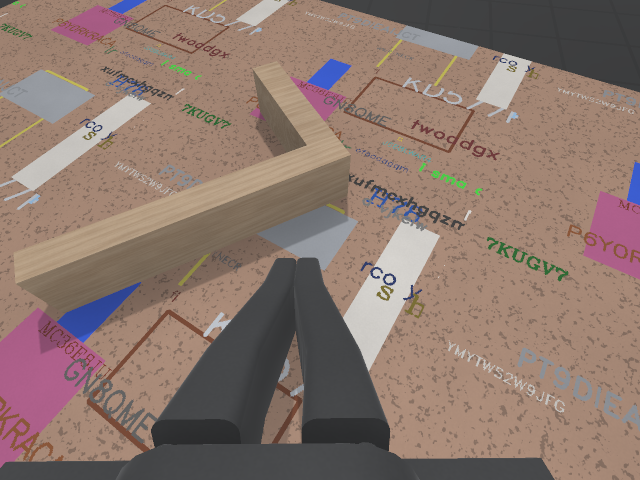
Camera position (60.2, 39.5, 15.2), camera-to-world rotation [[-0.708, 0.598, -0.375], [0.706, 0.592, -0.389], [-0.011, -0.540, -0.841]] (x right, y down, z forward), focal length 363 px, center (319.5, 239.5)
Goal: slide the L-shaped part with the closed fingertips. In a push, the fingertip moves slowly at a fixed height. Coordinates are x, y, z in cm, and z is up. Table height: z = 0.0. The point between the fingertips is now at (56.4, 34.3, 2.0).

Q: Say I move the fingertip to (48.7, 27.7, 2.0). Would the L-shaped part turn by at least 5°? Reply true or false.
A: true

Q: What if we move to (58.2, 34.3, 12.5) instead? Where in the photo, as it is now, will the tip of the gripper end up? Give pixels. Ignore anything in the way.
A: (159, 34)

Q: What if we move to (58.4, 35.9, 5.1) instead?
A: (281, 318)

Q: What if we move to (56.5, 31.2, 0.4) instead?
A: (254, 259)

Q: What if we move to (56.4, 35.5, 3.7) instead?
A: (318, 286)
